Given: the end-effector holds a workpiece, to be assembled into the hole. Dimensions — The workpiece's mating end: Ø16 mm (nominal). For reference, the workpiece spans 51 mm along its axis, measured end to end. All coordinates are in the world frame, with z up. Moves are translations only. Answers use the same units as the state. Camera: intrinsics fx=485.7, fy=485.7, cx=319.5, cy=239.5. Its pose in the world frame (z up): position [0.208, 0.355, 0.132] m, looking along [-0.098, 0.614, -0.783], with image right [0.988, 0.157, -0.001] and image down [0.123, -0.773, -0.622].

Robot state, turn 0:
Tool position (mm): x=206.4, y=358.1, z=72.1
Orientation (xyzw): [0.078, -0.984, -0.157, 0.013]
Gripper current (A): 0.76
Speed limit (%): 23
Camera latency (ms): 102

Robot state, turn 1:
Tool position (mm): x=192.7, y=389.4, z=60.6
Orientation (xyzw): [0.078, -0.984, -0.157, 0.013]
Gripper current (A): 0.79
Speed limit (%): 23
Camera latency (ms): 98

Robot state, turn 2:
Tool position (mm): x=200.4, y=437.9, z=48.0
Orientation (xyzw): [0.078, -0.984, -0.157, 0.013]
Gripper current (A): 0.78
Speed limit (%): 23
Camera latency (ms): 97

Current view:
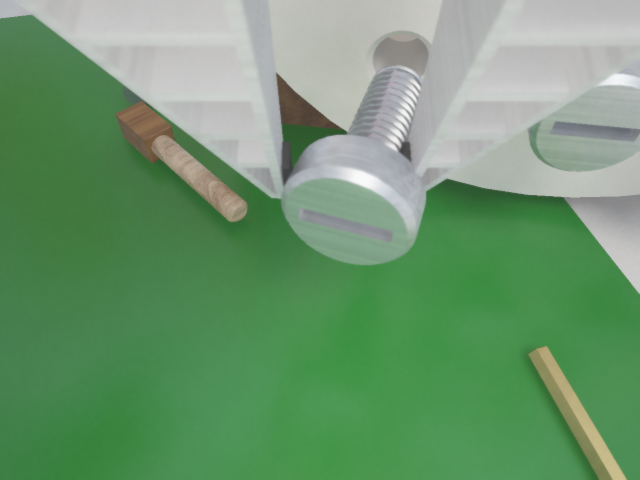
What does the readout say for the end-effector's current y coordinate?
437.9 mm
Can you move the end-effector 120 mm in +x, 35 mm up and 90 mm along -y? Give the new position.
x=320.4, y=347.9, z=83.0
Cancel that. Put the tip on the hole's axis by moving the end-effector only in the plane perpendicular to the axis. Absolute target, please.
x=200.4, y=437.9, z=47.8
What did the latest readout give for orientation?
[0.078, -0.984, -0.157, 0.013]
